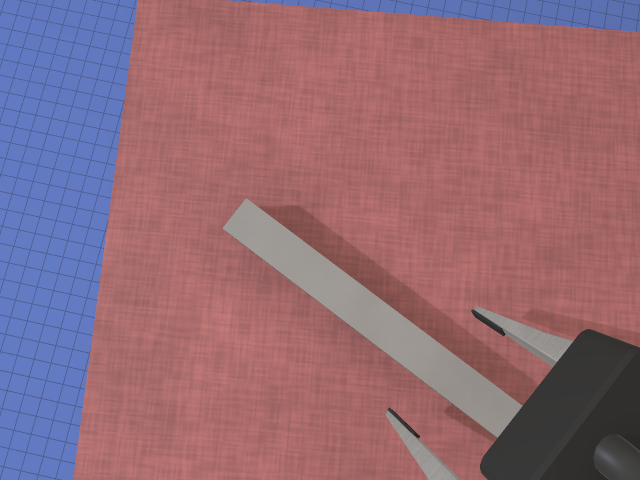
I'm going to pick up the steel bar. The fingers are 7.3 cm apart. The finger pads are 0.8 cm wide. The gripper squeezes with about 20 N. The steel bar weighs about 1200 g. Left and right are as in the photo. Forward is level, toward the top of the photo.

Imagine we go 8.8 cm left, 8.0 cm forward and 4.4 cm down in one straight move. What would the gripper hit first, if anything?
The table
